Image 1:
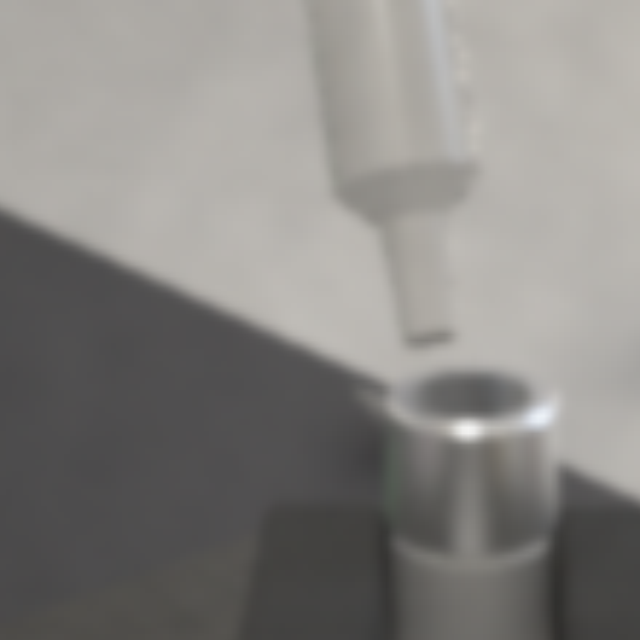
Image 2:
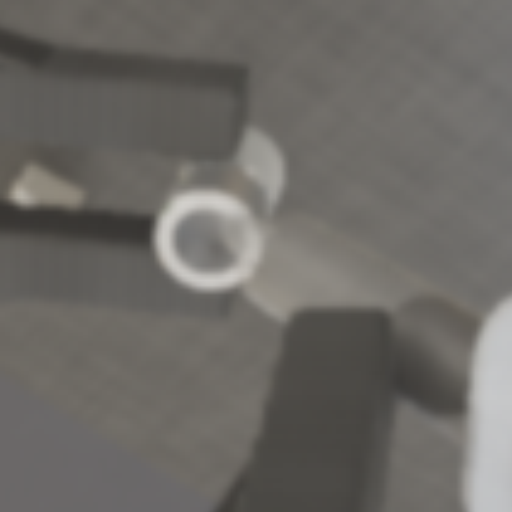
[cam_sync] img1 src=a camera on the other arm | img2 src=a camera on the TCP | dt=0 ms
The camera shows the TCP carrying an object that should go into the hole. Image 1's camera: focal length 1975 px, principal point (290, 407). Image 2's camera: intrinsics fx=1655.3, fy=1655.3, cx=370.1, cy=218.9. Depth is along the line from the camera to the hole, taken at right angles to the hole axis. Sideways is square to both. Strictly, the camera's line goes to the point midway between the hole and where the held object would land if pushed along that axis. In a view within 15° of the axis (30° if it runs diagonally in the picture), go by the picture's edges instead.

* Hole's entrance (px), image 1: (471, 394)
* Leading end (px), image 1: (431, 339)
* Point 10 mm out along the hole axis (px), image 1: (471, 264)
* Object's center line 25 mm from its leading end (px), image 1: (382, 21)
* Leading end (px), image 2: (238, 232)
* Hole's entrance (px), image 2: (207, 242)
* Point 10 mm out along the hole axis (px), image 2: (193, 278)
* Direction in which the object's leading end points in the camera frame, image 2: [-0.48, -0.25, 0.84]
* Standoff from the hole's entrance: 2.8 mm
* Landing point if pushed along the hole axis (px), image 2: (242, 222)
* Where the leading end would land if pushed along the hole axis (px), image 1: (431, 374)
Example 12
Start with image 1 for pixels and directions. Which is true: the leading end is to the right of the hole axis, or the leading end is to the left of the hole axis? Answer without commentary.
Left
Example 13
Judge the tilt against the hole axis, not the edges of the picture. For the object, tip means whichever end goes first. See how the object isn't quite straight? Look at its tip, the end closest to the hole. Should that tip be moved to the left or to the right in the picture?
Left
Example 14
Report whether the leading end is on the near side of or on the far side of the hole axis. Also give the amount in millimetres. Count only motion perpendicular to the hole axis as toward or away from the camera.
Far side, 4.0 mm
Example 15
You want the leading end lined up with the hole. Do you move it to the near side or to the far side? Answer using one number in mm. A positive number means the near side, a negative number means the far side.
4.0
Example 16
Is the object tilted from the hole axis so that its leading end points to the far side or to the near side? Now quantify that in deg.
Near side, 32 degrees
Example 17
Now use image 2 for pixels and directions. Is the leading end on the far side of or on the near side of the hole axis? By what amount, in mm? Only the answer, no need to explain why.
Near side, 3.9 mm
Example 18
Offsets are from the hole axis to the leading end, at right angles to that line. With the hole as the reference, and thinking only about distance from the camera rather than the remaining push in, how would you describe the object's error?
Closer to the camera than the target
